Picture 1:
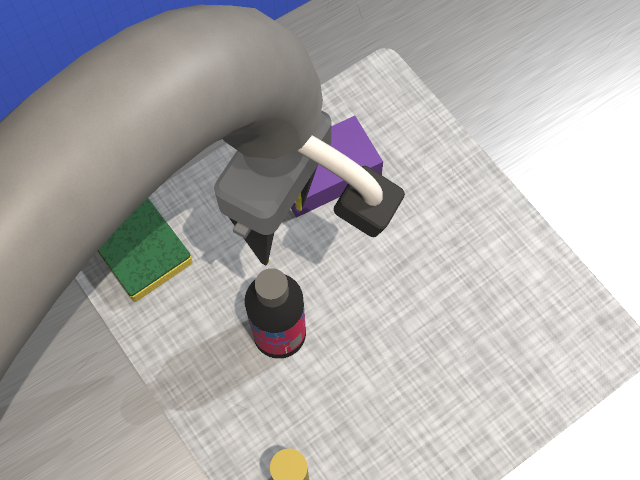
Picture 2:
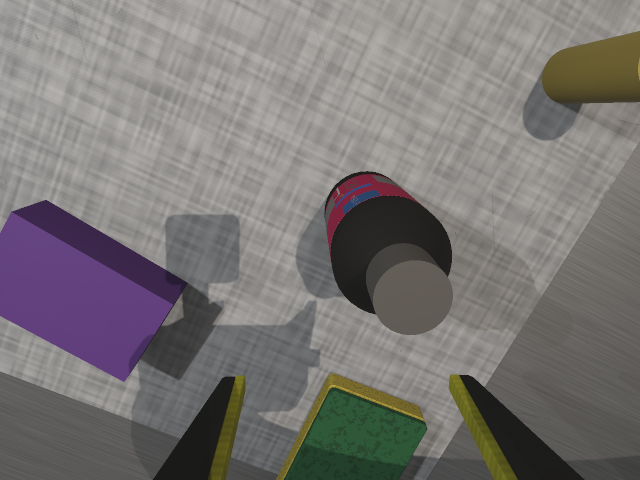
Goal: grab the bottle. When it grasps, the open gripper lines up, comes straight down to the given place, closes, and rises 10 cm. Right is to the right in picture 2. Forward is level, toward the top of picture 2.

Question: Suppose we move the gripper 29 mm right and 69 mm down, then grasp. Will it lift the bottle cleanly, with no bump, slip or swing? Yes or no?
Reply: Yes
